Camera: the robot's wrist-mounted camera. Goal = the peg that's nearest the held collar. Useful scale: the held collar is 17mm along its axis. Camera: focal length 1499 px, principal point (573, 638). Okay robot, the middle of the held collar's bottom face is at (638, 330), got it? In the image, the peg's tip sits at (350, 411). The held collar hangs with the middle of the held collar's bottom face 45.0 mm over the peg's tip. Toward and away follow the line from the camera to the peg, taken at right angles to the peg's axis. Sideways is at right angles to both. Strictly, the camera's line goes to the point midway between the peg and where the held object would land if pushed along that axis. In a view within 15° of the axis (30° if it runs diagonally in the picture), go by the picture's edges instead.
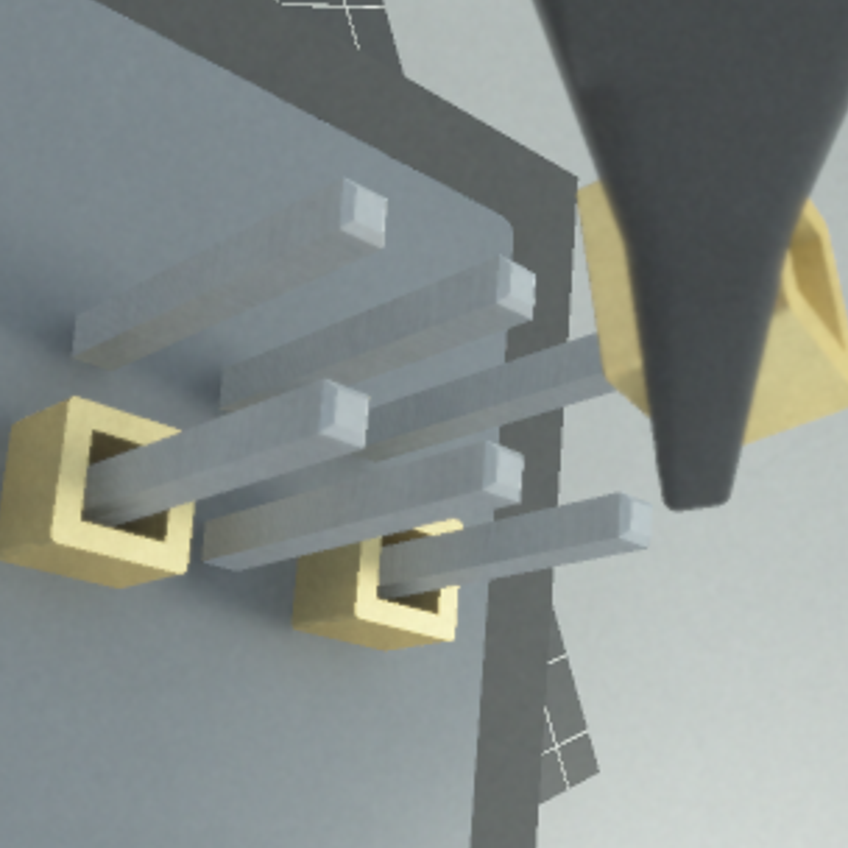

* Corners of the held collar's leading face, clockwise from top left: (573, 186), (668, 288), (699, 465), (602, 380)
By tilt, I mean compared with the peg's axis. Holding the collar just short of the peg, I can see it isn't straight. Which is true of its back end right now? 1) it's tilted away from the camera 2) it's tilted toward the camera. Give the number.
1
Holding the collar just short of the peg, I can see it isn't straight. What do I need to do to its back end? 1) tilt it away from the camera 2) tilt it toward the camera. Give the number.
2
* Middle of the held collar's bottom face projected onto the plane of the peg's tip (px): (350, 425)
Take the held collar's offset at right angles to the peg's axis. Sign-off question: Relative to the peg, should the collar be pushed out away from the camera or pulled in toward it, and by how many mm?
Out away from the camera, 0.8 mm
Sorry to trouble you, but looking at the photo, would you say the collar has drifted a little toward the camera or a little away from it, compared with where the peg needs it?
toward
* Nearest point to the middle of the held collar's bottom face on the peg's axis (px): (638, 313)
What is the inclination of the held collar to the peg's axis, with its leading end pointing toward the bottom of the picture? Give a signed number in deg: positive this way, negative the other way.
3.3
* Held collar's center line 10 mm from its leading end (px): (734, 292)
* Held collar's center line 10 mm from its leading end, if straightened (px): (720, 303)
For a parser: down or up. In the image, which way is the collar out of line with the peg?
down
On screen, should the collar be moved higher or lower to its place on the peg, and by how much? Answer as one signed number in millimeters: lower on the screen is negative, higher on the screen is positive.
+1.5 mm
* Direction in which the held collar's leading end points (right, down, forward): [-0.87, 0.27, 0.41]
